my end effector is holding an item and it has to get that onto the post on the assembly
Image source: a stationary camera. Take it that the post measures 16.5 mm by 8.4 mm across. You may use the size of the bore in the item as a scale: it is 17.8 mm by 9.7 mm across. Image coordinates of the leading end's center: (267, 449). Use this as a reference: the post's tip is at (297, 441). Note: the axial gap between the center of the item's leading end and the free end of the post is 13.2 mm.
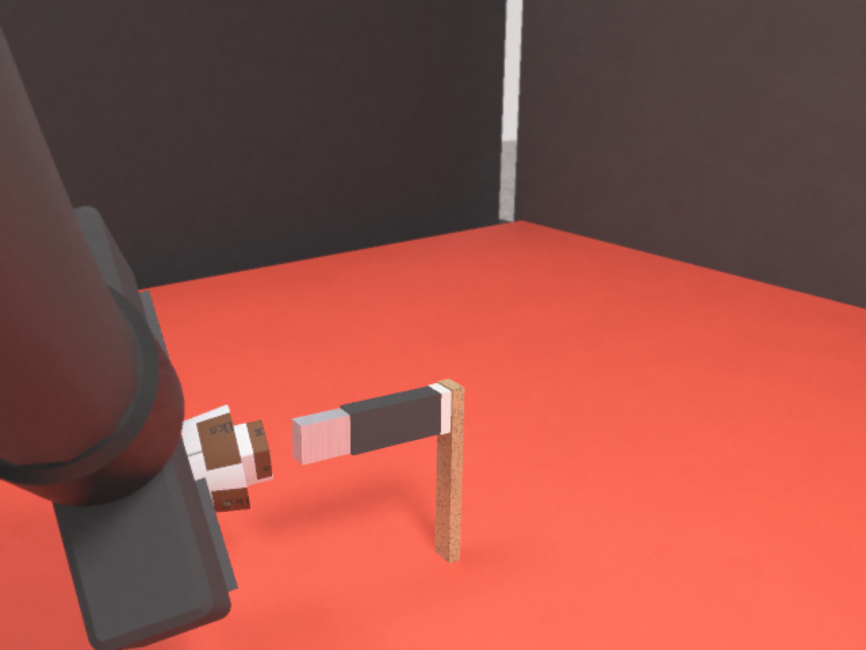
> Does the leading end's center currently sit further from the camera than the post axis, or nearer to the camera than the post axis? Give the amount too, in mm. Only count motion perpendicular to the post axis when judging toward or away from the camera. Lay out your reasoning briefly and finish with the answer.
Leading end at (267, 449), post at (297, 441)
Gap along the axis ≈ 13.2 mm
Pushed straight on, it lands at (299, 442)
Its miss has a component of 1.9 px nearer to the camera
Scale that way ≈ 1.0 px/mm
Offset = 1.9 / 1.0 = 1.9 mm
Final answer: 1.9 mm nearer
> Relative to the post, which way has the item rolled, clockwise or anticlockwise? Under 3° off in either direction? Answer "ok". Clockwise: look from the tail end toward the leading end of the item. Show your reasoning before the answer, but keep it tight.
Across its leading end, its midline runs from (263, 434) to (271, 465)
Matched to the post, that would run from (264, 441) to (270, 457)
So it's rolled about 31° clockwise
Final answer: Clockwise
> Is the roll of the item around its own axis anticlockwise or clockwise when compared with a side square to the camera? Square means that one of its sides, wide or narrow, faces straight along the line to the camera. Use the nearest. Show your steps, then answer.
Across its leading end, its midline runs from (263, 434) to (271, 465)
Square to the camera, that would run from (263, 431) to (271, 468)
So it's rolled about 32° anticlockwise
Final answer: Anticlockwise
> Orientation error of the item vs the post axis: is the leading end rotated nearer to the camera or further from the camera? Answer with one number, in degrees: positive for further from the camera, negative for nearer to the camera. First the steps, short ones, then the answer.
If it were straight, the item would be seen about 69° from end-on
It's seen about 87° from end-on
Its tail end leans 87 - 69 = 18° further from the camera, so its leading end points nearer to the camera
Final answer: -18
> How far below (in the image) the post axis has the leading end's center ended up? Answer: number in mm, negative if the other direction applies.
0.3
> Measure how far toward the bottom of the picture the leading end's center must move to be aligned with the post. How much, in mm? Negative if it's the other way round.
-0.3
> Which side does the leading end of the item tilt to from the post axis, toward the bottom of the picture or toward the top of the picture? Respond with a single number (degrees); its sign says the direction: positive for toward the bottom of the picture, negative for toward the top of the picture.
0
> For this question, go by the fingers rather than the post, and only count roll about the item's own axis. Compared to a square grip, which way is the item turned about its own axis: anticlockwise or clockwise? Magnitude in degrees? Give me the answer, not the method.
22° anticlockwise
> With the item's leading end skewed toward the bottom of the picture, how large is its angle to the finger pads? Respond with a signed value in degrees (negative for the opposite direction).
4
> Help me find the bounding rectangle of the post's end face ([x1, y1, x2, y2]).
[291, 418, 302, 465]
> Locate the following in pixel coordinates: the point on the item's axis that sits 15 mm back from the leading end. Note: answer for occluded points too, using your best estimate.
(228, 459)
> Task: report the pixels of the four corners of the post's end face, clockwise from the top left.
(291, 418), (301, 426), (302, 465), (292, 457)
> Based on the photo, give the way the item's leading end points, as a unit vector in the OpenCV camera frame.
[0.95, -0.21, 0.23]
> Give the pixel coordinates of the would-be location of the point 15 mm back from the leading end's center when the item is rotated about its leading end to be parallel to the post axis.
(230, 458)
